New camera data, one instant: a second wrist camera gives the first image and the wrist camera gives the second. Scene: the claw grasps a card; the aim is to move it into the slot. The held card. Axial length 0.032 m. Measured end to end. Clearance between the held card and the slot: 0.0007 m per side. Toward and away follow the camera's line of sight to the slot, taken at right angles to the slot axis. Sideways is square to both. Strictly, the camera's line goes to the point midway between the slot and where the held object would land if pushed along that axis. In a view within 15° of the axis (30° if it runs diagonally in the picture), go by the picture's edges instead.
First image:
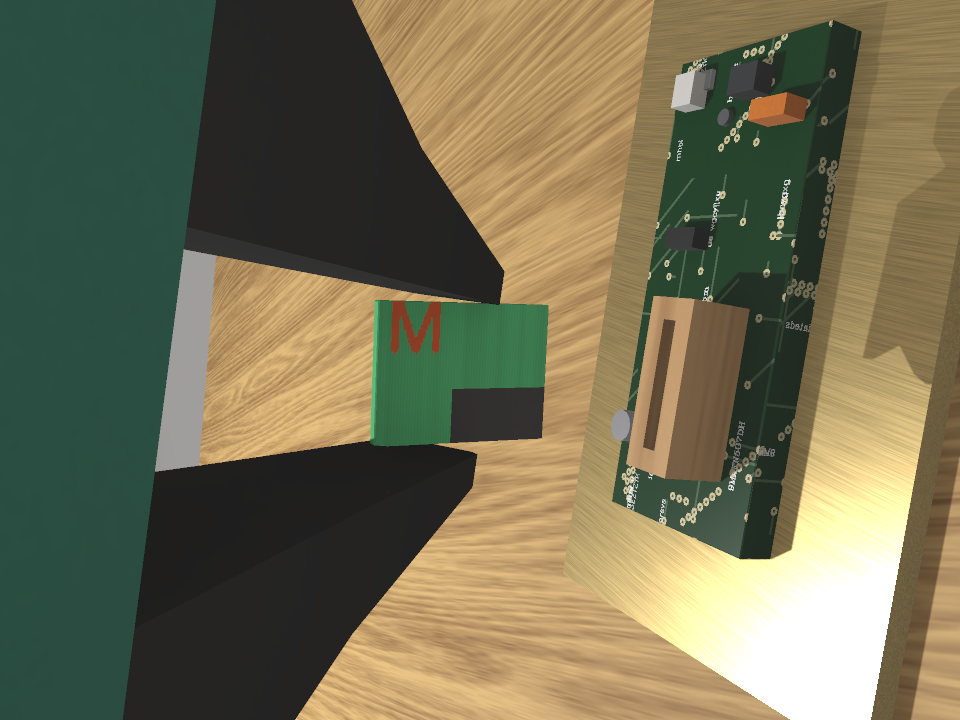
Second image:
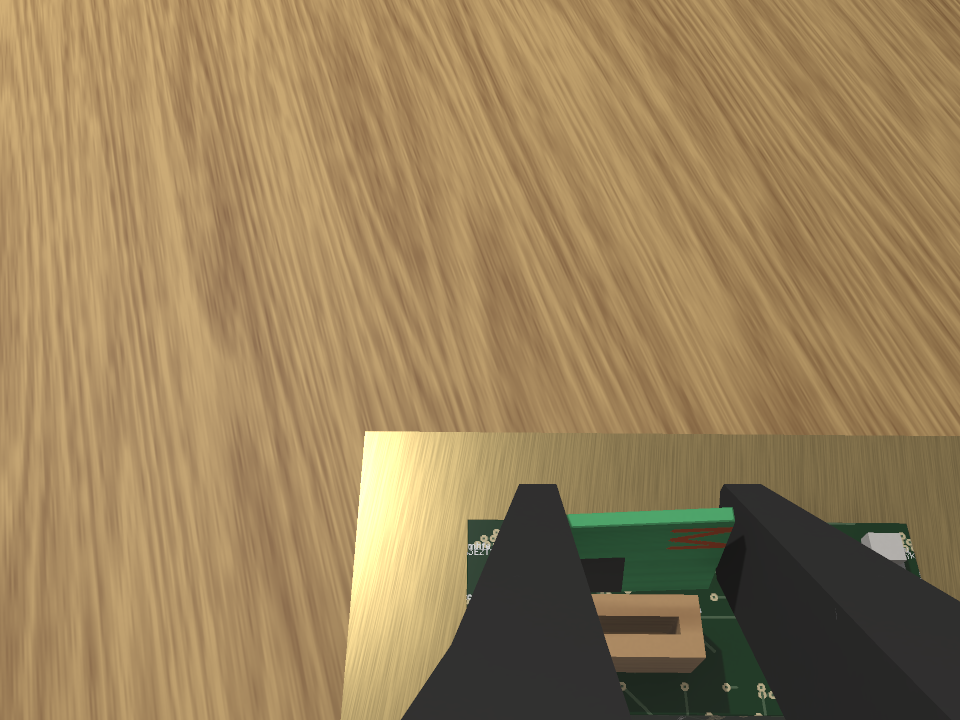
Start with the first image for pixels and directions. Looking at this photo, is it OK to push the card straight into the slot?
No. Tilt the card's tail end 6.5° up in the image, pivoting on its leading end. Then guide it straight in.
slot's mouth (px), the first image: [659, 384]
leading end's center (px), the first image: [542, 371]
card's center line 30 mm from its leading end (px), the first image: [385, 373]
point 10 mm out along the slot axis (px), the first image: [617, 379]
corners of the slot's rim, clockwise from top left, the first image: [663, 319], [675, 320], [654, 451], [642, 447]
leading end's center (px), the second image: [636, 585]
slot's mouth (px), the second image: [615, 624]
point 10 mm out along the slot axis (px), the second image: [623, 610]
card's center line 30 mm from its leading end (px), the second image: [646, 522]
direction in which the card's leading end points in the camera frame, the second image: [0.11, 0.52, 0.85]
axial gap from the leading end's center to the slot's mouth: 27 mm
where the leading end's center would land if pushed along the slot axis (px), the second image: [614, 625]
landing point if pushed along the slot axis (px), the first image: [659, 385]
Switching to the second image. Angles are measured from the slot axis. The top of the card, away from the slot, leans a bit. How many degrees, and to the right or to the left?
5.5° to the left
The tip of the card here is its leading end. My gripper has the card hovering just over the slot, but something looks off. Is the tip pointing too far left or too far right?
Too far right.
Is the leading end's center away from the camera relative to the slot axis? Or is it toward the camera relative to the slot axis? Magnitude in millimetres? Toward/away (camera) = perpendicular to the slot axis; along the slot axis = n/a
0 mm
